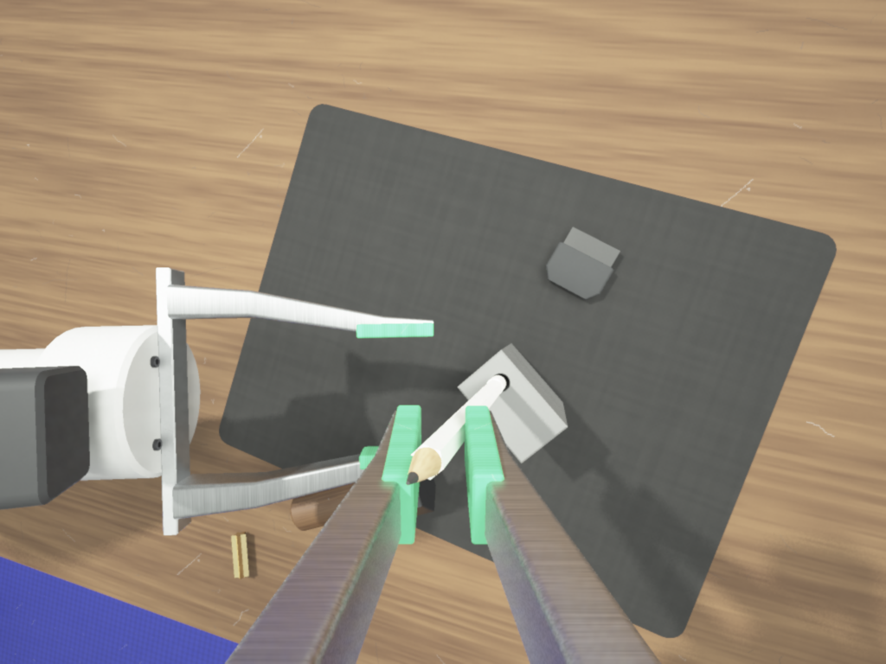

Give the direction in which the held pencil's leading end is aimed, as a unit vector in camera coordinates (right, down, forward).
[0.23, -0.02, 0.97]

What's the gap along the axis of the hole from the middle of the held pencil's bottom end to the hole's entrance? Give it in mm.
Hard to tell when looking along the axis: about 0 to 16 mm. A side view would settle it.

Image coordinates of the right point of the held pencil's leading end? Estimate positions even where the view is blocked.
(503, 383)

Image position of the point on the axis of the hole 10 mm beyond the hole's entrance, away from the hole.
(498, 385)

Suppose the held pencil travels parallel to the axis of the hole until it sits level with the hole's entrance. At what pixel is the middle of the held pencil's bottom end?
(498, 383)

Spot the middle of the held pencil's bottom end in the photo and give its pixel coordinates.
(498, 383)

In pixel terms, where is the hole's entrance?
(500, 382)

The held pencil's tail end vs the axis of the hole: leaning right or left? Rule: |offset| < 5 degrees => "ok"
ok

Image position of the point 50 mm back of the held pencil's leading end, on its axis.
(481, 401)

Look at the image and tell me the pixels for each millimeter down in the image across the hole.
2.2
